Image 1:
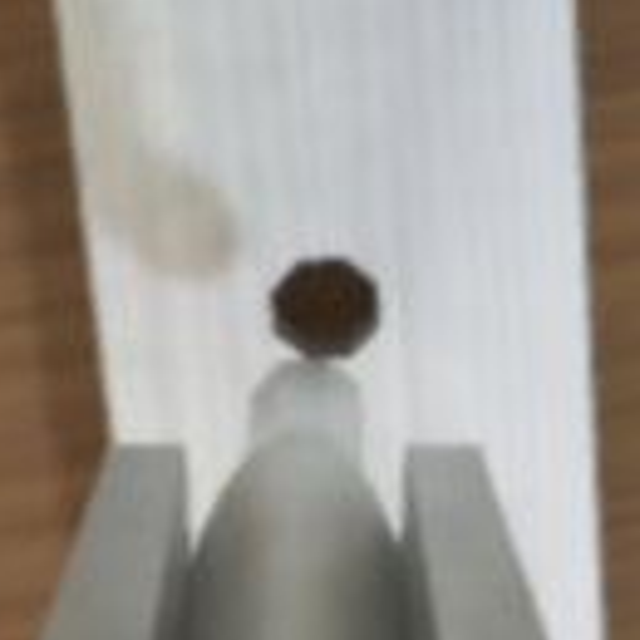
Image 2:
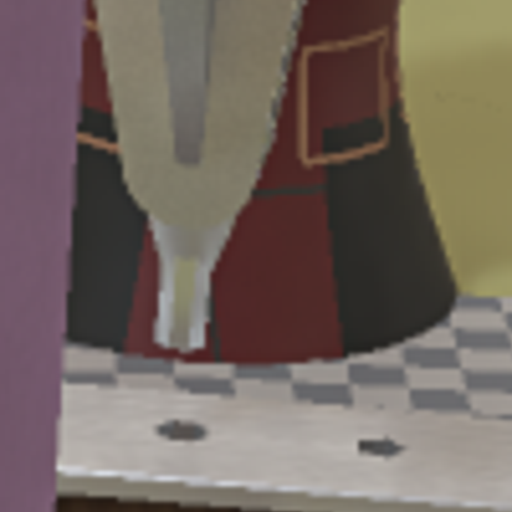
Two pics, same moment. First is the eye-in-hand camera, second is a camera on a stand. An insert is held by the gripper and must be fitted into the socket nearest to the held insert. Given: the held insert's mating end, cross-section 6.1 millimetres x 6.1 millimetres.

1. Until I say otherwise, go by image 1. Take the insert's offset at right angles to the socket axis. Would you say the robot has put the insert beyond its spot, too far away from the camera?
Yes

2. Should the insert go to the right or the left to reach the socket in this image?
The right
